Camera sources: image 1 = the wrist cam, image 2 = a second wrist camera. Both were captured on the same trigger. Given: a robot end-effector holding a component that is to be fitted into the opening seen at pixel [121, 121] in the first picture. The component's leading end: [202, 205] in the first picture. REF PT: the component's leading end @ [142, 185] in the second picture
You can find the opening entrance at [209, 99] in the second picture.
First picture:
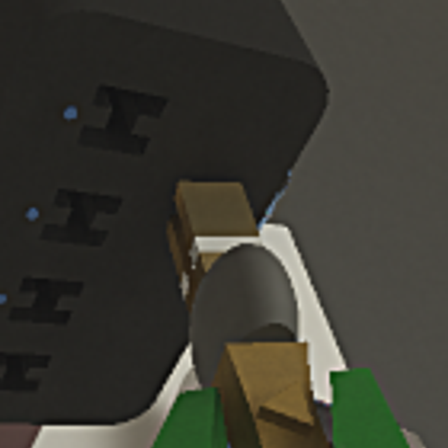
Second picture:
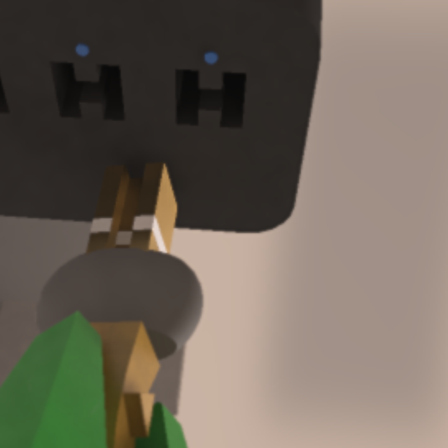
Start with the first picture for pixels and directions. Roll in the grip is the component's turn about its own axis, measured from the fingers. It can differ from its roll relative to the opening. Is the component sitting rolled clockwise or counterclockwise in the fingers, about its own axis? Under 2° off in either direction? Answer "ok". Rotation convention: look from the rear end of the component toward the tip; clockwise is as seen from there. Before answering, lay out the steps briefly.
Across its tip, its midline runs from [172, 205] to [231, 206]
Square in the fingers, that would run from [173, 215] to [231, 196]
So it's rolled about 25° clockwise
=> clockwise

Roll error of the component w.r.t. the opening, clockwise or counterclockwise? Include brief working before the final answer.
Across its tip, its midline runs from [172, 205] to [231, 206]
Matched to the opening, that would run from [174, 200] to [229, 210]
So it's rolled about 12° counterclockwise
=> counterclockwise

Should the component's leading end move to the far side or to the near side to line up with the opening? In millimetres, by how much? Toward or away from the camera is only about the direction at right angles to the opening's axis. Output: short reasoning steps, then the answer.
The first picture: tip at [202, 205], opening at [121, 121]
The second picture: tip at [142, 185], opening at [209, 99]
Let g be the gap along the axis, d the offset away from the first picture's camera, and s the offset to the right in the first picture
s ≈ 7.4 mm
In the first picture it looks 17.9 mm out along the axis: 0.64 g + 0.76 d - 0.03 s = 17.9
In the second picture it looks -10.9 mm across the axis (right is positive): -0.74 d + 0.68 s = -10.9
Solving: g = 2.7 mm, d = 21.5 mm
=> 21.5 mm to the near side

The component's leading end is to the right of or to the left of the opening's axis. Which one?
right

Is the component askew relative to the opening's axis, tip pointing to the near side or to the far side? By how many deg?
1° to the far side

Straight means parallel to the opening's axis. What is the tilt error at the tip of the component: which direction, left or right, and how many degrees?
Right, 3°
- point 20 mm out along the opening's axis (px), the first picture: [153, 207]
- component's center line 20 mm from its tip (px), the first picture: [229, 289]
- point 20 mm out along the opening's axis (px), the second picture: [199, 190]
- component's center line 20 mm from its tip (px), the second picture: [126, 266]
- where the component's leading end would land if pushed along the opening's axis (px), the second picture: [144, 175]
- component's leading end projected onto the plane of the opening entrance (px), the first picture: [198, 196]

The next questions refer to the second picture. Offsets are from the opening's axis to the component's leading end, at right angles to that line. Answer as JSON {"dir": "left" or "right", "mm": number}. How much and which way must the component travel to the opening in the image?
{"dir": "right", "mm": 9.8}

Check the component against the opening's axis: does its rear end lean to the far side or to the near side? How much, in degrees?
3° to the near side

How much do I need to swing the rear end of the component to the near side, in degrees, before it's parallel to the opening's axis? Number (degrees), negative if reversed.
-3
